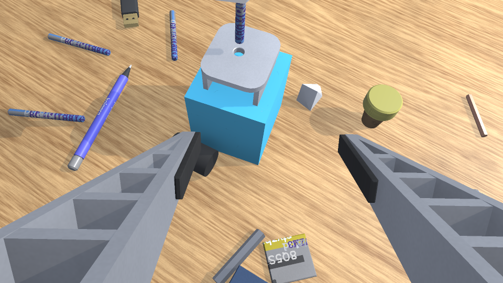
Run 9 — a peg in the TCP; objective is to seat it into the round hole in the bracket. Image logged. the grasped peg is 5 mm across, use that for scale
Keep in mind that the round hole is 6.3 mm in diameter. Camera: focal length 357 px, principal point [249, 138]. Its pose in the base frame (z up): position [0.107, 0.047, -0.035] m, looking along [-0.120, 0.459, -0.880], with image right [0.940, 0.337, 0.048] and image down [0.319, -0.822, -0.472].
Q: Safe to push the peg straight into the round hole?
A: Yes. It's lined up and straight, so push it straight in.

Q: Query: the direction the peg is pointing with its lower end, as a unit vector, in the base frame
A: [0.00, 0.00, -1.00]

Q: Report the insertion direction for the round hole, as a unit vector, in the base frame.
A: [0.00, 0.00, -1.00]

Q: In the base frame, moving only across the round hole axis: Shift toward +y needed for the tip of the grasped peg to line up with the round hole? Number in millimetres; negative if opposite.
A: 0.0

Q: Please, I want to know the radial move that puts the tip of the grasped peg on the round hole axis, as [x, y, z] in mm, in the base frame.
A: [-0.2, 0.0, 0.0]

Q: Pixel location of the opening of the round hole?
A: [238, 51]

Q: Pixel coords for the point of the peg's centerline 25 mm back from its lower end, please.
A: [240, 5]

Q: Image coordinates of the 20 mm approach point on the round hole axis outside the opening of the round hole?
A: [239, 25]

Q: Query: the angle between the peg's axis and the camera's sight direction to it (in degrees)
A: 43 deg

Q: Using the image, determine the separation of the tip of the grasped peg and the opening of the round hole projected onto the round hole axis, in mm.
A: 8.4 mm

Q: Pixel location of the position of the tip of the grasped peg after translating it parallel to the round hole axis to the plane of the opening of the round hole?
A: [239, 51]

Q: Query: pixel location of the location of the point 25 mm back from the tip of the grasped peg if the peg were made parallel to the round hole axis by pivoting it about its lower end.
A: [240, 5]
